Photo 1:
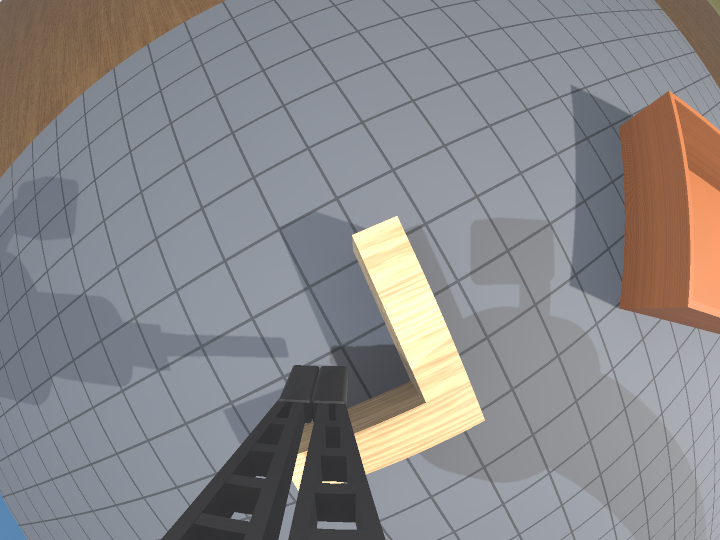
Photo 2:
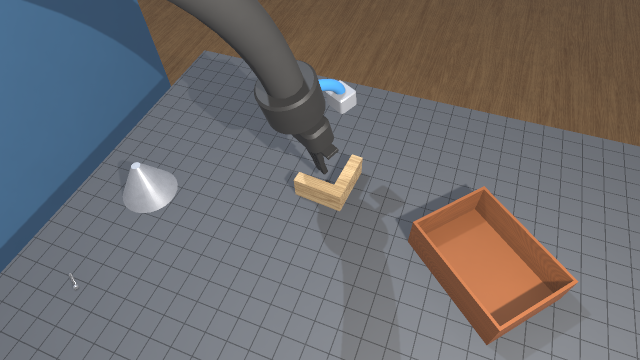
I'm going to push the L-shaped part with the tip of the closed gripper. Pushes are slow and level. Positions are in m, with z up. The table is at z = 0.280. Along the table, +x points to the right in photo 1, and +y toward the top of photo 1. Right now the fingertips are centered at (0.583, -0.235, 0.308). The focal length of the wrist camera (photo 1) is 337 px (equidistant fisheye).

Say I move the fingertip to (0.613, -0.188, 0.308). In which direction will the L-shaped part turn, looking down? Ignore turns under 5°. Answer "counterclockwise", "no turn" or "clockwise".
clockwise
